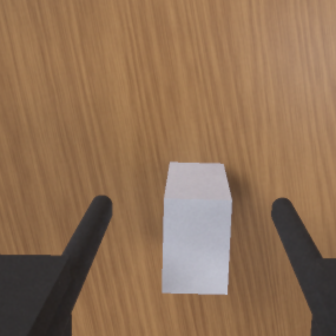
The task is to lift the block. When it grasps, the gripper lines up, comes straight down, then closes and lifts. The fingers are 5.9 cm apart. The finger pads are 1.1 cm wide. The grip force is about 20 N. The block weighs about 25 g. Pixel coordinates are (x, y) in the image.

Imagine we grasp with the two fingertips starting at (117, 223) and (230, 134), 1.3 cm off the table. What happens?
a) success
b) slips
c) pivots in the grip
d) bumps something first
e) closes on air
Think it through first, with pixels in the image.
Way in: clear.
The fingers overlap it by 2.0 cm from their tips.
They meet a corner or a slope.
That's too steep for friction to hold.
Answer: b
